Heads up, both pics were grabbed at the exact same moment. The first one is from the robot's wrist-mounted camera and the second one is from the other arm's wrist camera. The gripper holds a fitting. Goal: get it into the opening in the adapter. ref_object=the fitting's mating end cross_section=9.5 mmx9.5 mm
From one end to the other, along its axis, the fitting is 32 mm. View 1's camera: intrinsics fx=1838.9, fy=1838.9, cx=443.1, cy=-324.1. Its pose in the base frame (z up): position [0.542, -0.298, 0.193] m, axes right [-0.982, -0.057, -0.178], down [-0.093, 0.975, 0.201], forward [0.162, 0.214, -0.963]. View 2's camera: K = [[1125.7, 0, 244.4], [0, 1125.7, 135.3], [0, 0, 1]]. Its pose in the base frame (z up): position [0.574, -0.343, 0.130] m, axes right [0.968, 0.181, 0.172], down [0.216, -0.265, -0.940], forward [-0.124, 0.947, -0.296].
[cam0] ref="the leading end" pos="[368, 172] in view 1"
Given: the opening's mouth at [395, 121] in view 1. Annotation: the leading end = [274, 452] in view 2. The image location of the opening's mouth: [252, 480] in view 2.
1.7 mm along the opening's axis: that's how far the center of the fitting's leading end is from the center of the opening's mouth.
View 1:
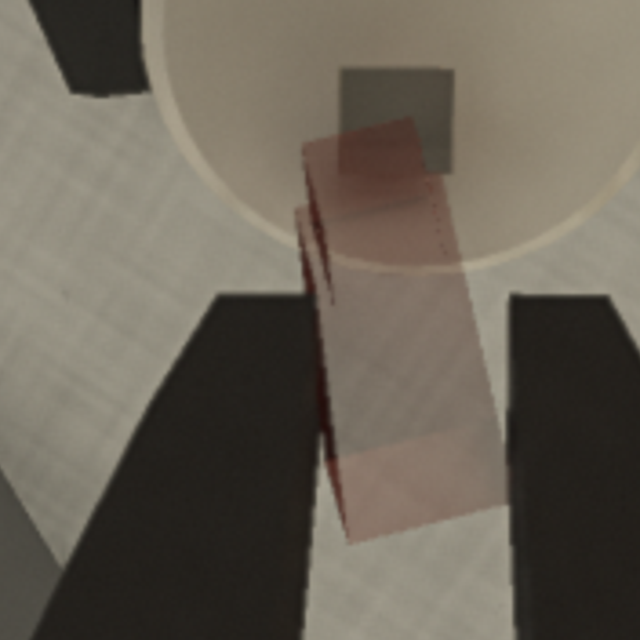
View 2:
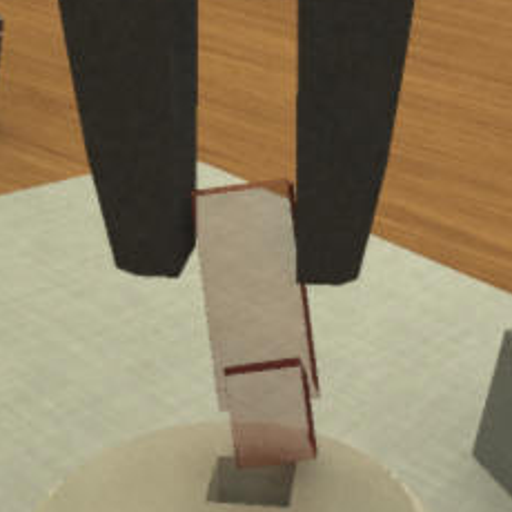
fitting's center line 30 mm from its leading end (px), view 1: [417, 455]
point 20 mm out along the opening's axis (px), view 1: [388, 244]
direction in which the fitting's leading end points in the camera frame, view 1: [-0.15, -0.41, 0.90]
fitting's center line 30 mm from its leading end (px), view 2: [242, 206]
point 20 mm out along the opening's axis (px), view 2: [251, 324]
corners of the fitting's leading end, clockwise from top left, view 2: [235, 446], [307, 435], [316, 459], [239, 470]
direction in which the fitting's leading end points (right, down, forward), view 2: [0.13, 0.99, 0.05]
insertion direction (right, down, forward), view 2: [0.00, 0.96, 0.27]
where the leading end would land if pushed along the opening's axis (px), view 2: [274, 464]
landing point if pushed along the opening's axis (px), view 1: [368, 162]
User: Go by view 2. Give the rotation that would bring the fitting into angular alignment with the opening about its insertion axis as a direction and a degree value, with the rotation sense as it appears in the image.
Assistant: clockwise 12 deg
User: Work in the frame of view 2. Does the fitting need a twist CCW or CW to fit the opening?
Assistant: It needs a 12° twist CW.
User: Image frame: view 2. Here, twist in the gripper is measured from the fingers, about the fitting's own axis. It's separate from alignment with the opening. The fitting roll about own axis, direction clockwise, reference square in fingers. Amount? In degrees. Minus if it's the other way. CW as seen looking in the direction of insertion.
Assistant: -11
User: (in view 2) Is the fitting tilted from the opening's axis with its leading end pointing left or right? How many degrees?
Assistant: right, 7 degrees
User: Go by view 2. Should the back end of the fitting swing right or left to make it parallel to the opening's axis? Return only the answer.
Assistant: right
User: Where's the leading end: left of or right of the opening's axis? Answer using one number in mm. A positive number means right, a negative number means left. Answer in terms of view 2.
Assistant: 2.7
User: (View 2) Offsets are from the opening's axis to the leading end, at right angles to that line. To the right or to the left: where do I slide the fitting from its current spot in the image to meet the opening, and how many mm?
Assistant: To the left, 2.7 mm
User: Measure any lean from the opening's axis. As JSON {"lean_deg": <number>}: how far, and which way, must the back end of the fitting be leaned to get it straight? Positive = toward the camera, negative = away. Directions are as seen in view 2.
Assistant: {"lean_deg": 13}
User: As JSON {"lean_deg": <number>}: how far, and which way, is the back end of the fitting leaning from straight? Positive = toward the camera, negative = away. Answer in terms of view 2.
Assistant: {"lean_deg": -13}
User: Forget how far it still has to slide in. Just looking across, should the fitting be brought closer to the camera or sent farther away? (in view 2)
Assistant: closer
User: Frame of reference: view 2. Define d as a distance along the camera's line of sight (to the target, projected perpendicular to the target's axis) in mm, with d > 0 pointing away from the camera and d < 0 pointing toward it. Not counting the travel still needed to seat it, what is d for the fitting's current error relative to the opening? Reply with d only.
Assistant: 3.5
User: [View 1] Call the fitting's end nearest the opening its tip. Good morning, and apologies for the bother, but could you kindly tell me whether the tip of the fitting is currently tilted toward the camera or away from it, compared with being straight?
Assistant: Toward
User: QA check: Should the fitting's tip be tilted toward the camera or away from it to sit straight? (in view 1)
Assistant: The tip should be tilted 11° away from the camera.
